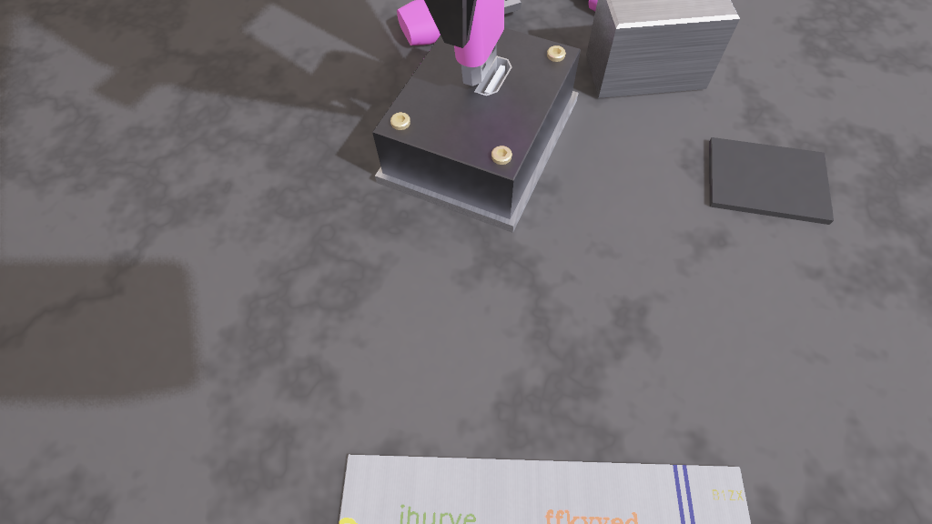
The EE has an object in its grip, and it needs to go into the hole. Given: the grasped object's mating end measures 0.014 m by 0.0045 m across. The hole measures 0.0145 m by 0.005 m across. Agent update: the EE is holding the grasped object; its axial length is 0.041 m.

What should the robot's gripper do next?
Swing the object's rear end 2.7° right and 7.0° away from the camera, pivoting on its tip. Shift the object 4 mm right and 1 mm toward the camera. Then push it straight in.
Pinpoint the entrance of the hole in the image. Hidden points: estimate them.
(495, 76)
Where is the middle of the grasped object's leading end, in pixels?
(481, 66)
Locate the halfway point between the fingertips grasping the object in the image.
(478, 13)
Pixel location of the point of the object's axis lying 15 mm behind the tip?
(479, 24)
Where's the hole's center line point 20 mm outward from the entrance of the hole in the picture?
(497, 12)
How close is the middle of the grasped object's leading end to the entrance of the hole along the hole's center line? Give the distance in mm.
3 mm
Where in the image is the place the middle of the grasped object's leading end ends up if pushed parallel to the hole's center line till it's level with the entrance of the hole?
(481, 74)
